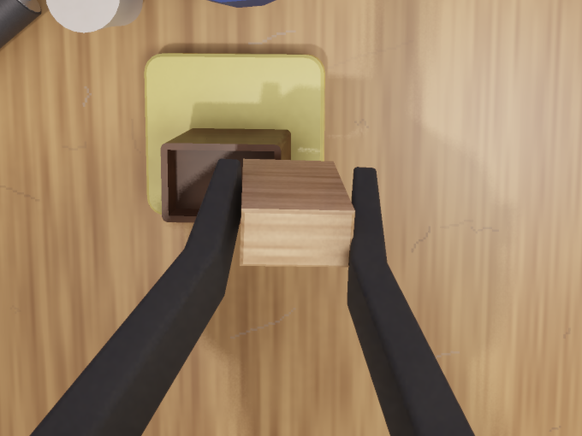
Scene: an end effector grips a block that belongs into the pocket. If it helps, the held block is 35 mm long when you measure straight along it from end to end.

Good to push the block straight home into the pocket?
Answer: No. Tilt the block's rear end 8 degrees left and 6 degrees toward the top of the picture, pivoting on its tip. Turn it 3 degrees counterclockwise, as seen from its rear end. Shift the block 0.0167 m left. Then slide it straight in.
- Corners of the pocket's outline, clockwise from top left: [167, 149], [274, 151], [274, 217], [168, 215]
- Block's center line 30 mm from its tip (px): [295, 230]
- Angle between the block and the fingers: 28 degrees
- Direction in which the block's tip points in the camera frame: [-0.08, -0.23, 0.97]
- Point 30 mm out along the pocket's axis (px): [193, 214]
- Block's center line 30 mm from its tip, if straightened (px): [273, 214]
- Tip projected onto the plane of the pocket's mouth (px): [289, 177]
